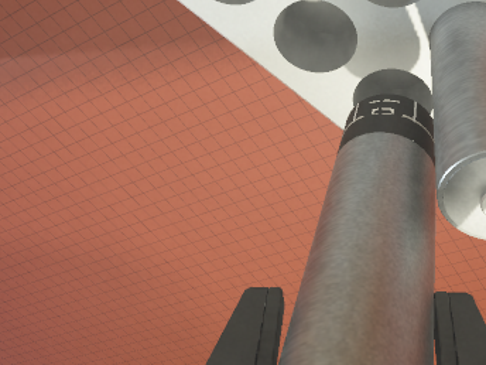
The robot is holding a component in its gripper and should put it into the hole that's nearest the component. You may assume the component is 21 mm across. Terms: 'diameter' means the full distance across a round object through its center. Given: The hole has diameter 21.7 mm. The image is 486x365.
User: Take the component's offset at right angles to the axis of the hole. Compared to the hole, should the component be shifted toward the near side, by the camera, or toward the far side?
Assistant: Toward the far side, 6.3 mm.
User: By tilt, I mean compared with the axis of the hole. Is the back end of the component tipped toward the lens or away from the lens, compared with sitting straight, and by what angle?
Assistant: Toward the lens, 3°
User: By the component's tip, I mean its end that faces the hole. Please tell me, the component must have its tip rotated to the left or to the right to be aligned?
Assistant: To the left.
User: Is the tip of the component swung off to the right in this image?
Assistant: Yes.
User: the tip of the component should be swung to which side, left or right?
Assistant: left
